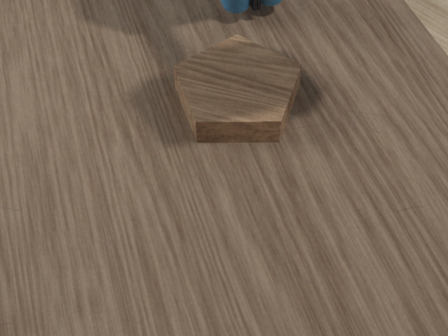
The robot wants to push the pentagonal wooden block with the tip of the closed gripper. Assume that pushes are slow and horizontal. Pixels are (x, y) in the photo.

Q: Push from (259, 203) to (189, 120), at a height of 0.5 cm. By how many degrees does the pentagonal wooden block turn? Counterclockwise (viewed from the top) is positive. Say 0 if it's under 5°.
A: -30
